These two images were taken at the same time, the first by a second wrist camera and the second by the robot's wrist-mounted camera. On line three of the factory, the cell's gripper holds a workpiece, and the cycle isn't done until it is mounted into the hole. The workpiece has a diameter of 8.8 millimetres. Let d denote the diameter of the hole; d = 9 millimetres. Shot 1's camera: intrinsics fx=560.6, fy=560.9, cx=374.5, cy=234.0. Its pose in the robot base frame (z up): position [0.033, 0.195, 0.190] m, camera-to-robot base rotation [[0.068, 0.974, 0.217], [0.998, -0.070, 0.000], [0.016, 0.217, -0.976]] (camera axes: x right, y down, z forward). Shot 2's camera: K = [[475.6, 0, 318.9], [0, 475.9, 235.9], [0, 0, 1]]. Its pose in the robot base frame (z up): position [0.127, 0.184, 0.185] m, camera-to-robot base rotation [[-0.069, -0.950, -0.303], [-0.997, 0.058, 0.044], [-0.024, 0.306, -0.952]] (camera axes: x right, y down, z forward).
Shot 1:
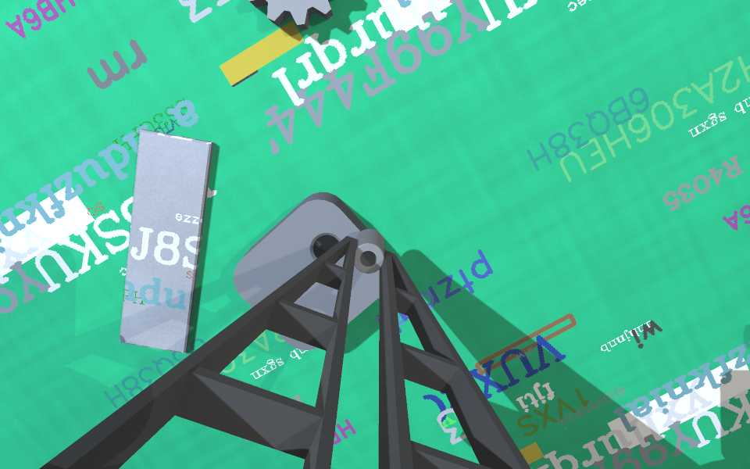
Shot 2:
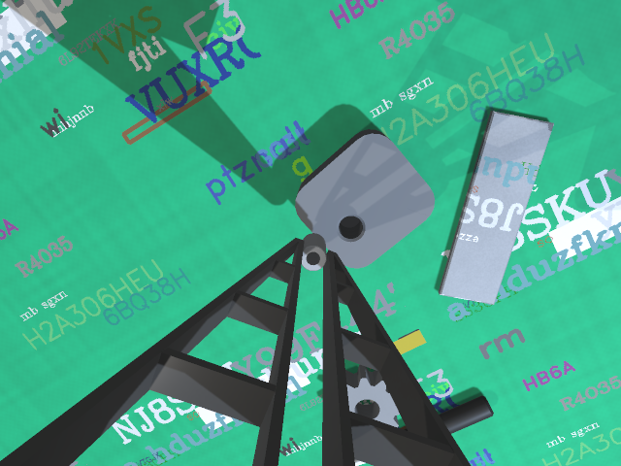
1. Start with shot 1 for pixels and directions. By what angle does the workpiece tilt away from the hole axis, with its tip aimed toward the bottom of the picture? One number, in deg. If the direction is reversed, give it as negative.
-3
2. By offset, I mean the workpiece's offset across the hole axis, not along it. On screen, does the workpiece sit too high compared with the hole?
Yes
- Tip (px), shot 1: [369, 242]
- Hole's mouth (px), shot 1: [326, 249]
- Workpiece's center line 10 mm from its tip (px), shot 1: [368, 252]
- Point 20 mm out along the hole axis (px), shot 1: [322, 266]
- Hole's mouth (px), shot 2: [350, 228]
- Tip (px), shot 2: [313, 245]
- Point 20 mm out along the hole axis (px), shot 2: [353, 245]
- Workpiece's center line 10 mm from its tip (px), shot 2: [313, 253]
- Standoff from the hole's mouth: 7.9 mm
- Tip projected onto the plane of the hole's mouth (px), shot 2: [314, 238]
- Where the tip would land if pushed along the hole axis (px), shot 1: [369, 237]
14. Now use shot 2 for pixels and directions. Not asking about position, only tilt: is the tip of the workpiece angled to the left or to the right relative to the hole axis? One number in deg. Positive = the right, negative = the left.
-2
